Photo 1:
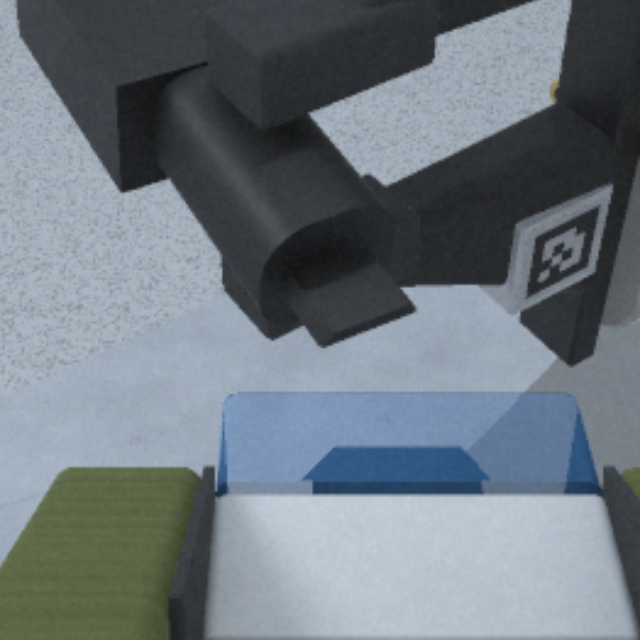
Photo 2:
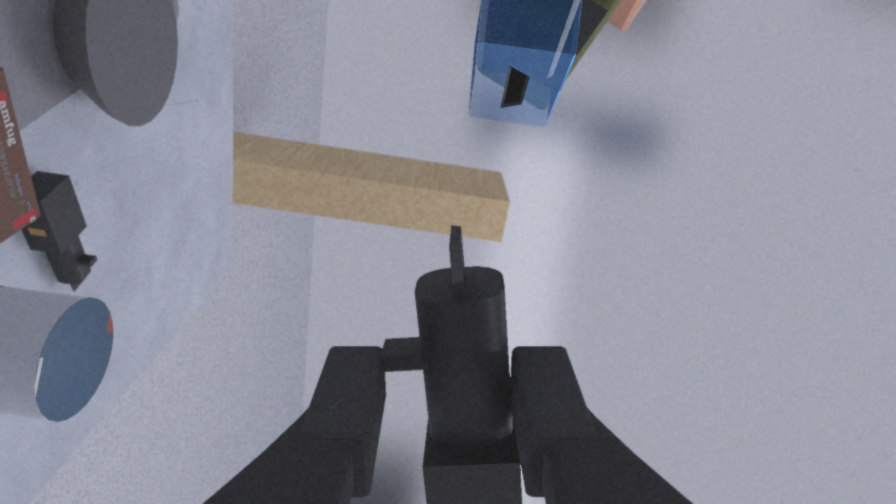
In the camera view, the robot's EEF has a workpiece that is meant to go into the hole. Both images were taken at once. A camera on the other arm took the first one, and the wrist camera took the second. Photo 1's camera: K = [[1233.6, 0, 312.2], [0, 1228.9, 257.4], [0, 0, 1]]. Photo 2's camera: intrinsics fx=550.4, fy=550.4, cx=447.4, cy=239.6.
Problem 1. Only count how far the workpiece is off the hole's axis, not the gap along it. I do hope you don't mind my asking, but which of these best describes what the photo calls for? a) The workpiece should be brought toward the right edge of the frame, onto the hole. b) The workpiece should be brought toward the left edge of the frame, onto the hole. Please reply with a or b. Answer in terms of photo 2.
a

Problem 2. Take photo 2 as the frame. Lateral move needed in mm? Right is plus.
6.5 mm

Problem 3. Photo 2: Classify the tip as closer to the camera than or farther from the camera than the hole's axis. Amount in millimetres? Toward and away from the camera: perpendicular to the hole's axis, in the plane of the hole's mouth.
farther, 0.7 mm

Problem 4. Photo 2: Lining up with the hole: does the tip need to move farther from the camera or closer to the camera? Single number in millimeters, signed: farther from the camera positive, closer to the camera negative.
-0.7

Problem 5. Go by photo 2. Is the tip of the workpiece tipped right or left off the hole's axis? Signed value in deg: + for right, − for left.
-12

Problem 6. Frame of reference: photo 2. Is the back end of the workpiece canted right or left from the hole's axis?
right

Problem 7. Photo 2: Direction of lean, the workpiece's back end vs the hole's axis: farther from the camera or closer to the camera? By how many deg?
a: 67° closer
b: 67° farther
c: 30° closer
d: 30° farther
d

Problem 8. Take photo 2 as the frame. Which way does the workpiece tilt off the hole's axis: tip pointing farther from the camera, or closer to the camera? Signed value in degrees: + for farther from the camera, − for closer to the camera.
-30
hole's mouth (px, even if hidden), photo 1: (397, 463)
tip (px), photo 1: (372, 324)
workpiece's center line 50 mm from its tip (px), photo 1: (162, 47)
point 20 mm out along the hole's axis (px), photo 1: (385, 312)
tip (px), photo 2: (455, 233)
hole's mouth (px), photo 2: (515, 89)
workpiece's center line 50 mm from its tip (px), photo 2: (476, 484)
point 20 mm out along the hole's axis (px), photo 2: (500, 200)
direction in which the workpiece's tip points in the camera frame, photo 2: [-0.08, -0.95, -0.29]
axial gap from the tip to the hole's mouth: 26.6 mm
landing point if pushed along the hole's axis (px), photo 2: (477, 87)
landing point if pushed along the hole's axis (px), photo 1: (384, 520)
